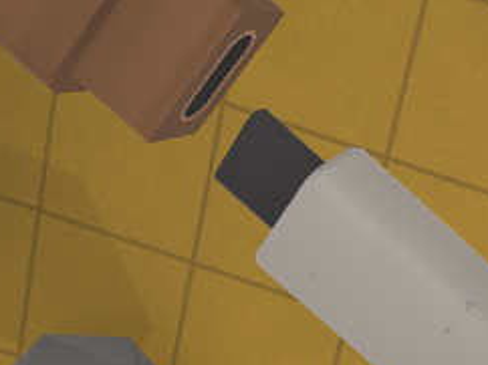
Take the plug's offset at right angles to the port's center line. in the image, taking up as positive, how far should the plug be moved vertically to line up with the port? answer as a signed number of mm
+2.9 mm

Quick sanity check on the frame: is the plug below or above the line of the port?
Below

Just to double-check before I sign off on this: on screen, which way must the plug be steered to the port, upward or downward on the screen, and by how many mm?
Upward, 2.9 mm

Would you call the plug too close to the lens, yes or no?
Yes
